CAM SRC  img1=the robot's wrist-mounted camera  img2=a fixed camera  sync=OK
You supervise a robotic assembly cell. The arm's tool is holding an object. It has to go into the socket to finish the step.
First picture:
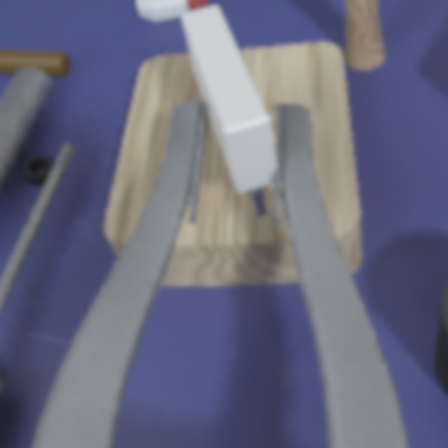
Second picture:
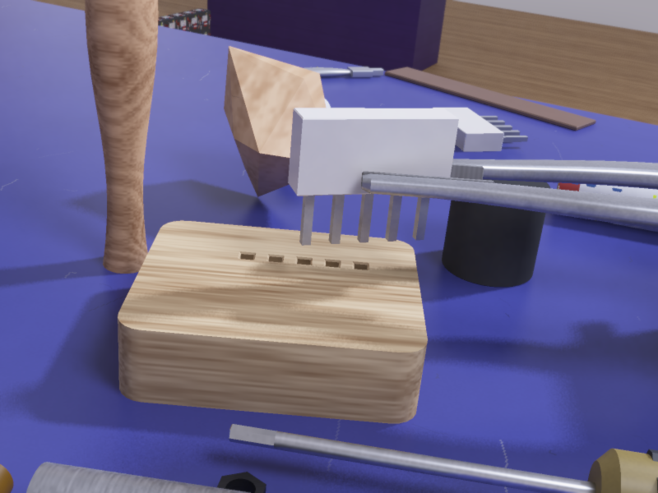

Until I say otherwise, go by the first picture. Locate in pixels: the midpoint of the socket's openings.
(277, 146)

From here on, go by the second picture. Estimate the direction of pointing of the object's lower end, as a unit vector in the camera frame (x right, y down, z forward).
[-0.08, 0.91, 0.41]

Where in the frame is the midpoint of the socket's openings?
(303, 260)

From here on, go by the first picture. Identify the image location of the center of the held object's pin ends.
(241, 165)

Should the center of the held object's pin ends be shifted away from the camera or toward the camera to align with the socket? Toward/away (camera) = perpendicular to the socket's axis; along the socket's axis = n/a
Away

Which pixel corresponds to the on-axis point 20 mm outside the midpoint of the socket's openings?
(268, 95)

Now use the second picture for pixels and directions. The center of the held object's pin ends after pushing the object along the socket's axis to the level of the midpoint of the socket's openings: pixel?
(358, 277)

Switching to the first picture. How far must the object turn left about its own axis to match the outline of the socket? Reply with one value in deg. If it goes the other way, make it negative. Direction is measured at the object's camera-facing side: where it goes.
18

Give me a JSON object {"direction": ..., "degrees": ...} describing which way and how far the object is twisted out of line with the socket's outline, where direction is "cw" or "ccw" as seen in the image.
{"direction": "ccw", "degrees": 18}

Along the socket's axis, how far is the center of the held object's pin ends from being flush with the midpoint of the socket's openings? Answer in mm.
11.1 mm

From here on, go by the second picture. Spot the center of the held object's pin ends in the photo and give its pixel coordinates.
(362, 240)

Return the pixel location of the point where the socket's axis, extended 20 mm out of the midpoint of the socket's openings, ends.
(309, 194)

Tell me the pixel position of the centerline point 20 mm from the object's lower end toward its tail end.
(370, 170)

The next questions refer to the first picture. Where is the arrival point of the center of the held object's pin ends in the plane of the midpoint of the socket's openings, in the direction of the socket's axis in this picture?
(248, 191)

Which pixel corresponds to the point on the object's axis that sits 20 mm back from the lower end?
(230, 109)

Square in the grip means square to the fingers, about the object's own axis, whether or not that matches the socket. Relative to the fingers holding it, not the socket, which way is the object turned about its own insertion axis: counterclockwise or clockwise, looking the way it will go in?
Counterclockwise

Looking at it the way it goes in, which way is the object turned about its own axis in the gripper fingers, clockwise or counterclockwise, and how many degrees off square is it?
18° counterclockwise
